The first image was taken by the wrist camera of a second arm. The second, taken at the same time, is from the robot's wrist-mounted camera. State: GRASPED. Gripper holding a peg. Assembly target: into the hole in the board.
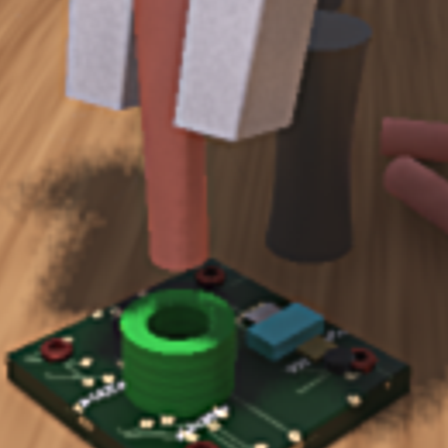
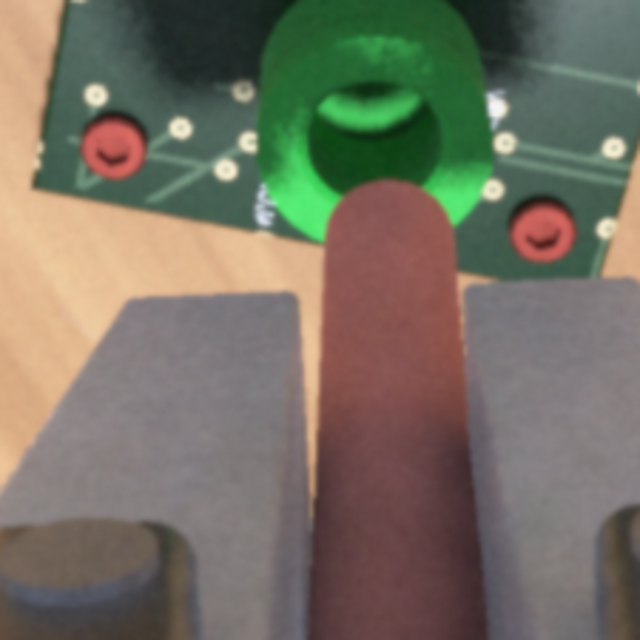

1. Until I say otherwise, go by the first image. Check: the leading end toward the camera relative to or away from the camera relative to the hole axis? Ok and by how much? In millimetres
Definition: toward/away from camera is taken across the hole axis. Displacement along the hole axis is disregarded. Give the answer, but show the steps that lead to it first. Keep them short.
The first image: leading end at [179, 254], hole at [178, 320]
The second image: leading end at [389, 237], hole at [374, 146]
Let g be the gap along the axis, d the offset away from the first image's camera, and s the offset to the right in the first image
s ≈ 0.2 mm
In the first image it looks 8.7 mm out along the axis: 0.83 g + 0.56 d = 8.7
In the second image it looks 5.4 mm out along the axis: 0.45 g - 0.74 d - 0.49 s = 5.4
Solving: g = 11.0 mm, d = -0.7 mm
So: 0.7 mm toward

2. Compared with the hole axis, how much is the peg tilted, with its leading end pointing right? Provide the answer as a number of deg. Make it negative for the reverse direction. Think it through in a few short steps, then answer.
Leading end at [179, 254]
30 mm back along its center line: [167, 44]
If it were straight, that would be at [176, 42]
The difference has a component of 9.3 px left
At about 8.23 px/mm, that's 9.3 / 8.23 = 1.1 mm
Its tail end leans asin(1.1 / 30) = 2° that way, so its leading end points right
So: 2

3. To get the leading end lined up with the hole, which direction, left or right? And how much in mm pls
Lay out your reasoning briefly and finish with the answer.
Leading end at [179, 254], hole at [178, 320]
Gap along the axis ≈ 11.0 mm
Pushed straight in, it lands at [180, 323]
Its miss has a component of 1.6 px right
Scale that way ≈ 7.36 px/mm
Offset = 1.6 / 7.36 = 0.2 mm
So: 0.2 mm left
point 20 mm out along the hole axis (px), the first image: [177, 192]
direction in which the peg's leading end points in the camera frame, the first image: [0.09, 0.94, 0.33]
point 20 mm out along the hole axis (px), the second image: [383, 313]
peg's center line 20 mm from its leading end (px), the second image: [393, 455]
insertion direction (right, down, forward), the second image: [0.03, -0.32, 0.95]
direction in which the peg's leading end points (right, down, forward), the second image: [0.05, -0.35, 0.94]
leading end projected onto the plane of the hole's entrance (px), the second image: [383, 152]
